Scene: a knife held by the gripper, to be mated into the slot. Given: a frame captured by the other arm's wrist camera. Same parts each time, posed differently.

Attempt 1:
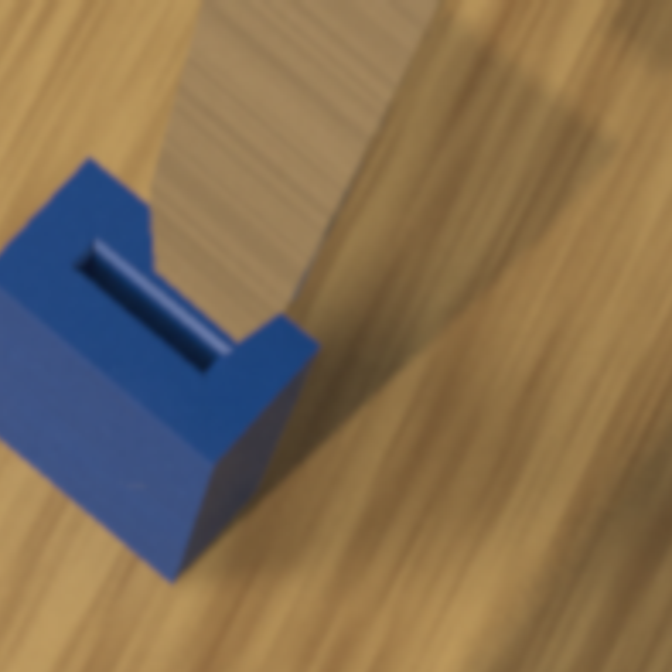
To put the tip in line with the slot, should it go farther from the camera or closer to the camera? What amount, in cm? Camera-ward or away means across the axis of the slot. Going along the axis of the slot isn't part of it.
farther, 0.46 cm
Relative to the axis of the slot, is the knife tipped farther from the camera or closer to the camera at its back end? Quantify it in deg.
farther, 5 degrees
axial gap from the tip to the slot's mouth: 1.11 cm

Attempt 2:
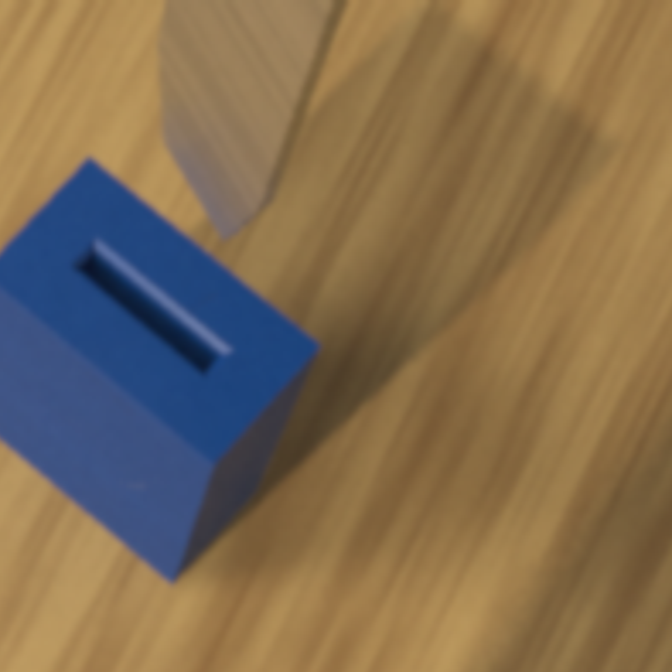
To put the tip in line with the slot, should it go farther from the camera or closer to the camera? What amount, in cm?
farther, 0.12 cm
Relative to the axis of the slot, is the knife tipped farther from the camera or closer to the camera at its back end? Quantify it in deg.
0 degrees
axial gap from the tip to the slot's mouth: 2.04 cm

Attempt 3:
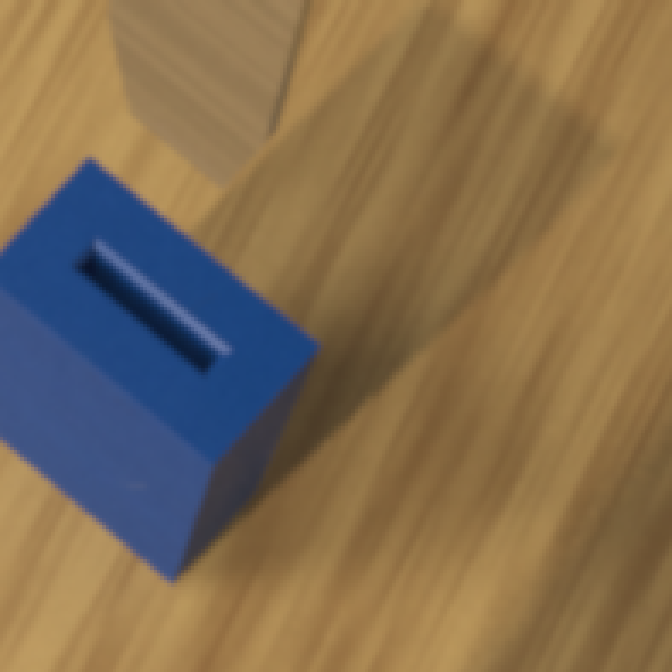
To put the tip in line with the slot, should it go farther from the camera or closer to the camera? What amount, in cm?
0.00 cm
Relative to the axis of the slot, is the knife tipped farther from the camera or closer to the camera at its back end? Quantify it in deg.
0 degrees
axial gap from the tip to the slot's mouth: 2.30 cm

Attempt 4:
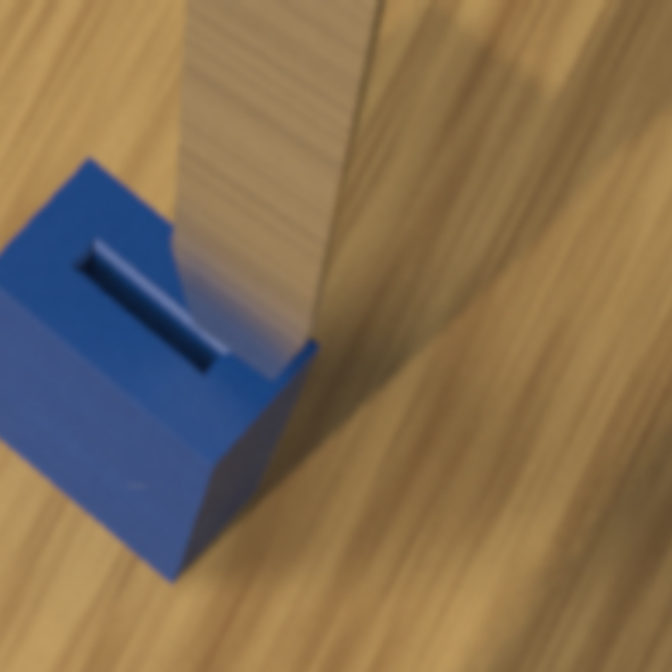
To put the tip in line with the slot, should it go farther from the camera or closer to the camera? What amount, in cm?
farther, 0.37 cm
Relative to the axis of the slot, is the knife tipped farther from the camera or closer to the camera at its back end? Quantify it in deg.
farther, 8 degrees
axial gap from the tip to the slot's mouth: 0.36 cm

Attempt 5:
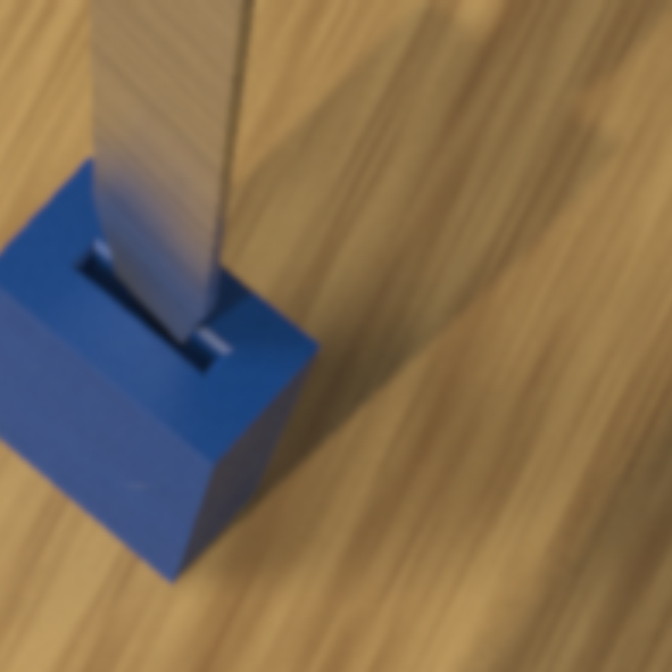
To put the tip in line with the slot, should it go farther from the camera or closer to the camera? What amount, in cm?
farther, 0.02 cm
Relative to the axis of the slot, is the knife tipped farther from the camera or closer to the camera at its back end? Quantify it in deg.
farther, 2 degrees
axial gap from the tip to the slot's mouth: 0.08 cm

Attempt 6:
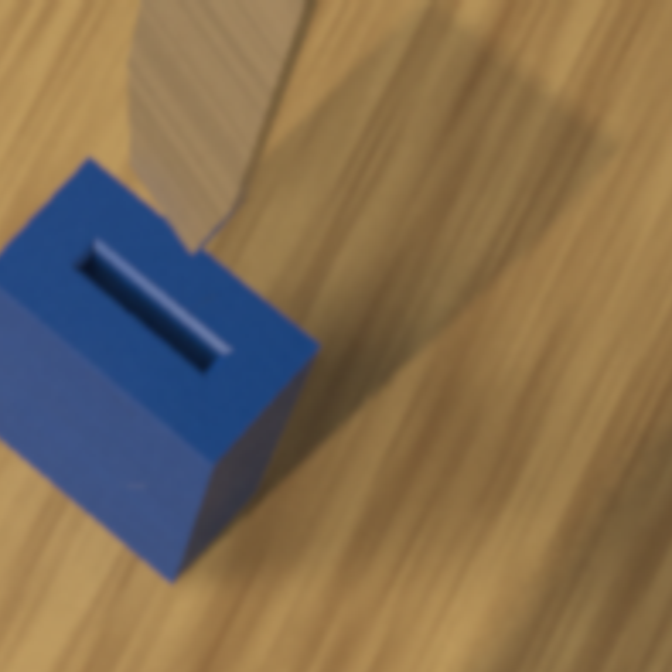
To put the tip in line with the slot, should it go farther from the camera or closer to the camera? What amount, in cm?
farther, 0.04 cm
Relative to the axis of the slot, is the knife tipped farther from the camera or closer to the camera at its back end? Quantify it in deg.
farther, 7 degrees
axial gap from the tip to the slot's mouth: 1.61 cm

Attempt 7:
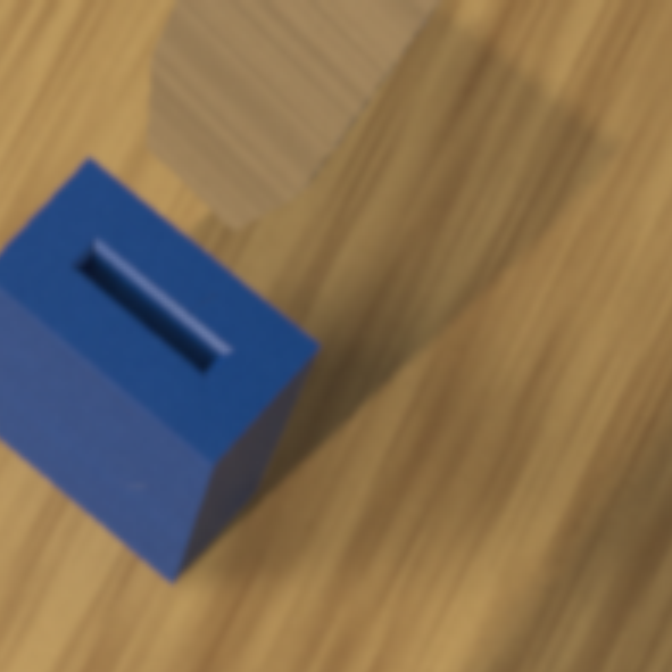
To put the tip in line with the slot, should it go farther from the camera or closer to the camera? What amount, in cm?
farther, 0.10 cm
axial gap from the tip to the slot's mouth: 2.04 cm

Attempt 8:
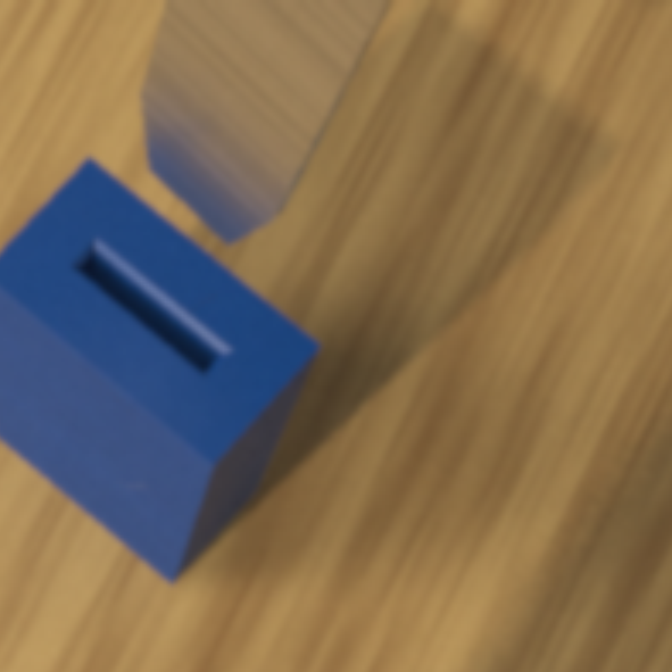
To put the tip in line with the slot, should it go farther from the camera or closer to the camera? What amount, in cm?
closer, 0.28 cm
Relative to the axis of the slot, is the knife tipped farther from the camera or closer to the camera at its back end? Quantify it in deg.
closer, 3 degrees
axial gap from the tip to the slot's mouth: 1.16 cm
